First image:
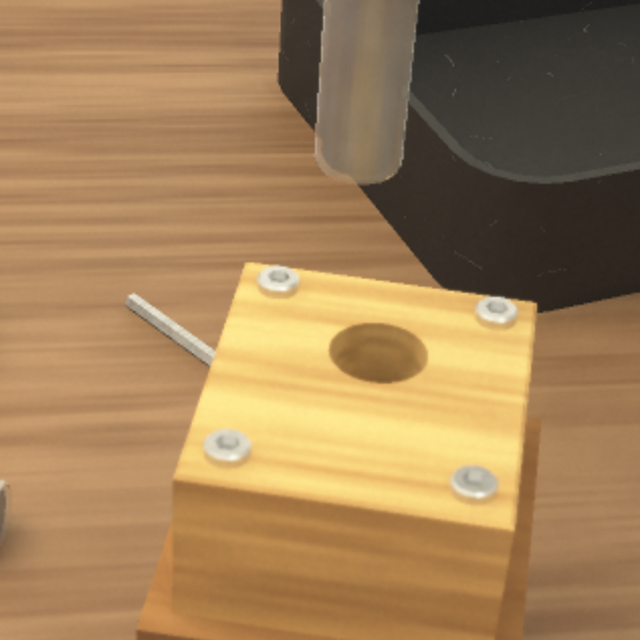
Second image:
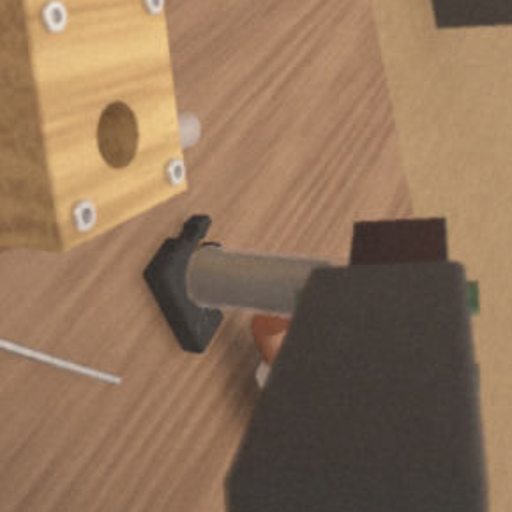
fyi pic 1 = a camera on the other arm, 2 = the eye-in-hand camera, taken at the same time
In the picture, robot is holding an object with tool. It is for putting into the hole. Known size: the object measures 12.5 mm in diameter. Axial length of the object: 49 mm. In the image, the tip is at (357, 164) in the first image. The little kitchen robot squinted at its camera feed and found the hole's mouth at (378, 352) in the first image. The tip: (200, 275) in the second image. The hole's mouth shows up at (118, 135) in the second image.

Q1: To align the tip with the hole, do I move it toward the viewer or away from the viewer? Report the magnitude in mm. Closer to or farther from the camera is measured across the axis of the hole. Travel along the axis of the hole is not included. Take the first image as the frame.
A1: toward, 31.9 mm
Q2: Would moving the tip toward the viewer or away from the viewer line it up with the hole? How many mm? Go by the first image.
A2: toward, 31.9 mm
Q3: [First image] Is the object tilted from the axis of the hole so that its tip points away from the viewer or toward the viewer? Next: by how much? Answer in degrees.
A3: toward, 1 degree
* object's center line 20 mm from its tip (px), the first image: (368, 33)
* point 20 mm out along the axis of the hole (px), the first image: (392, 223)
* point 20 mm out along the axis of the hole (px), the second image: (203, 134)
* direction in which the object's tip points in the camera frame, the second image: [-0.92, 0.00, 0.38]
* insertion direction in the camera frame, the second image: [-0.92, 0.01, 0.39]
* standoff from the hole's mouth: 9.0 mm
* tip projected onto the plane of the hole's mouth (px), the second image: (165, 272)
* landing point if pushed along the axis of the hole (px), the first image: (352, 218)
